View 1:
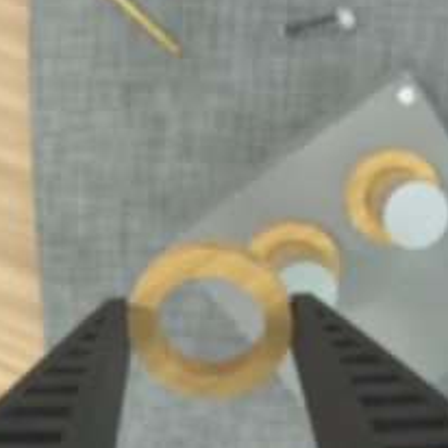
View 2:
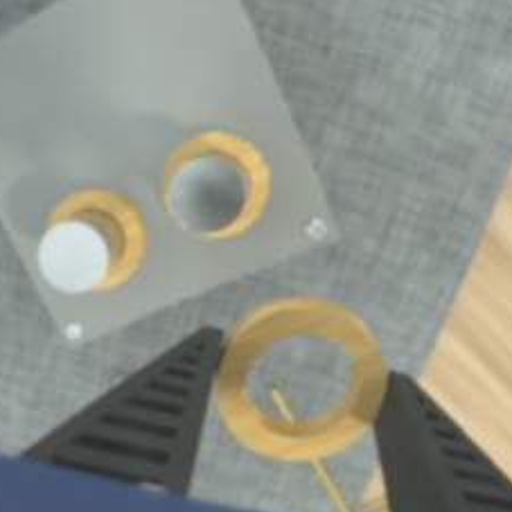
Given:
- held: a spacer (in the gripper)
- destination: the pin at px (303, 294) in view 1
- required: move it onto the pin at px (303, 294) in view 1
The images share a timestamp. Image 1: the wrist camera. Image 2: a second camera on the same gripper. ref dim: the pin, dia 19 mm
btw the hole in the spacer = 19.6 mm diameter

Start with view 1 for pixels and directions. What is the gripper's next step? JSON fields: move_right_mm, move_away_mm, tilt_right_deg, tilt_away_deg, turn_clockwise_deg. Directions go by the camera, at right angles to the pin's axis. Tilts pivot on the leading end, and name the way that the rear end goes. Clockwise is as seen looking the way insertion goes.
{"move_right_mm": 20.8, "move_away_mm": 24.5, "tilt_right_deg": 6, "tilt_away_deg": 1, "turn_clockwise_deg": 0}
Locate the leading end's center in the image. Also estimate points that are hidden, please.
(211, 314)
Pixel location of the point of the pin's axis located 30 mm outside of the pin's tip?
(324, 343)
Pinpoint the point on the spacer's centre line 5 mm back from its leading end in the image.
(208, 326)
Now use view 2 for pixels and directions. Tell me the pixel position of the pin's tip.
(206, 195)
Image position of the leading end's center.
(298, 374)
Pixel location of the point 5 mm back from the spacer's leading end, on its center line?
(302, 386)
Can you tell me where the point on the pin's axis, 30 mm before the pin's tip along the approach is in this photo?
(189, 217)
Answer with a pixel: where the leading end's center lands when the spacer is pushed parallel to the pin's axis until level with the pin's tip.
(293, 289)
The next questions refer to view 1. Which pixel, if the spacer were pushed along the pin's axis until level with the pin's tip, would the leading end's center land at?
(205, 232)
